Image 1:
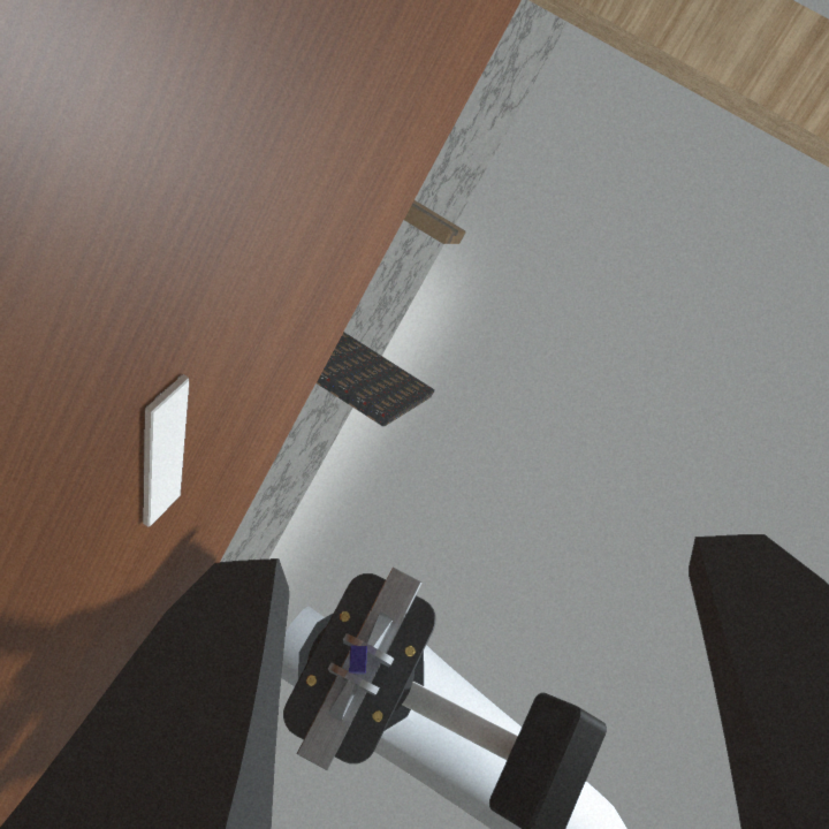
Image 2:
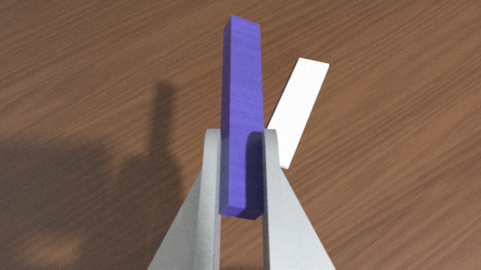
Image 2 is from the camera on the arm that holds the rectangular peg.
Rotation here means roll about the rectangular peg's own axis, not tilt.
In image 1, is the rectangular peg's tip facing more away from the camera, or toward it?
Toward
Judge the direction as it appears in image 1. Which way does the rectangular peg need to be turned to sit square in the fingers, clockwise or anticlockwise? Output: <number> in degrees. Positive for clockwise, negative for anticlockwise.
+25
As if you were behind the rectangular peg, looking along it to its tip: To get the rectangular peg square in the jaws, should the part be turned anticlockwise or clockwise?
Anticlockwise
